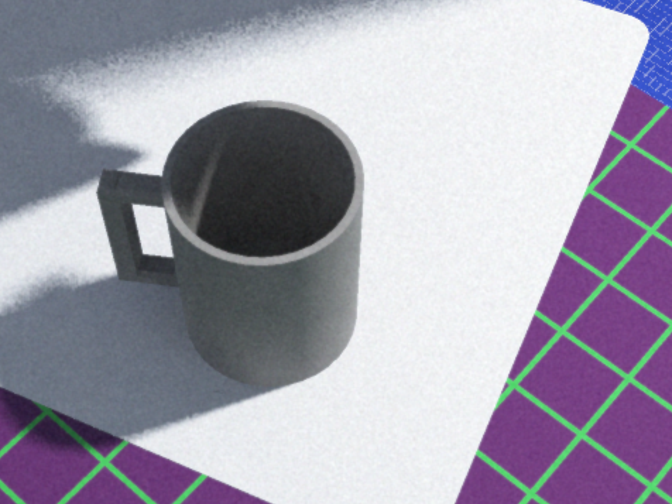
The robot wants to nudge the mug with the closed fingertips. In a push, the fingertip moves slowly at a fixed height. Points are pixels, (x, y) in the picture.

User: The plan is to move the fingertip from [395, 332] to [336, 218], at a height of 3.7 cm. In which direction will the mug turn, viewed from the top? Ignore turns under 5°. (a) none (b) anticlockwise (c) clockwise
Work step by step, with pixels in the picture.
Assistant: In the picture, it goes mostly up.
The center of mass is at [253, 256]. Projected to the push's height, it's at [254, 265].
The push's line passes right of the center of mass.
Pushing up, right of the center of mass, turns it counterclockwise.
Answer: b
